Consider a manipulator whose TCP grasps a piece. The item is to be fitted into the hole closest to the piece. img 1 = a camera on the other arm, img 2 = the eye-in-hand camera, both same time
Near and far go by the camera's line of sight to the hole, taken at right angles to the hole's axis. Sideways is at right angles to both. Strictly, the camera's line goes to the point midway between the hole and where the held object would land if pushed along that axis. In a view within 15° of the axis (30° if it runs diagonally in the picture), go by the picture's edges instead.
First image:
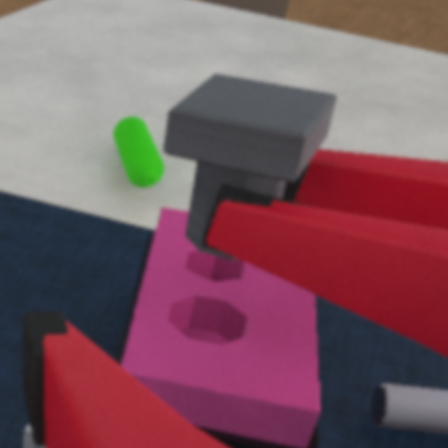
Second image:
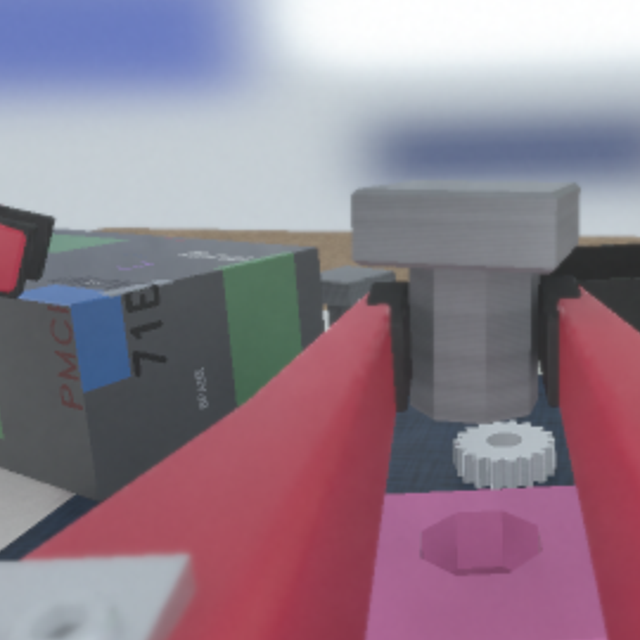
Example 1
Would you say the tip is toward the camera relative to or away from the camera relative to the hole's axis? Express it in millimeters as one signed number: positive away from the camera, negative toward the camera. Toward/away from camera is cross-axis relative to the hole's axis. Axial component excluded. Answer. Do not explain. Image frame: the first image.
0

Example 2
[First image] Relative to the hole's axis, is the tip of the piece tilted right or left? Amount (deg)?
Right, 2°

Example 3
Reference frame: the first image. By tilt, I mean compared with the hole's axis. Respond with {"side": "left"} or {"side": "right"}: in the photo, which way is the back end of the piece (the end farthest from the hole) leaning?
{"side": "left"}

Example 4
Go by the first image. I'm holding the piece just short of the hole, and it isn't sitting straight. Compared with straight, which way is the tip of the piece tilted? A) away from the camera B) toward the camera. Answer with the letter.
B

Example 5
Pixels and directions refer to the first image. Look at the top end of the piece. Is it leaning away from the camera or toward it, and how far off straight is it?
Away from the camera, 2 degrees
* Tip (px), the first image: (227, 239)
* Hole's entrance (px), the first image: (208, 319)
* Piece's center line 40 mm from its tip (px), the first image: (253, 107)
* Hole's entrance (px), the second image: (480, 540)
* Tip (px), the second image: (474, 402)
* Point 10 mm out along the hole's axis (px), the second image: (478, 495)
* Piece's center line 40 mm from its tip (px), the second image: (475, 196)
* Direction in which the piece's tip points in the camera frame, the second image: [-0.01, 0.98, 0.18]
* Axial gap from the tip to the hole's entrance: 30 mm
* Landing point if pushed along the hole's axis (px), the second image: (480, 541)
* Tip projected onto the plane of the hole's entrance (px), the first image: (208, 319)
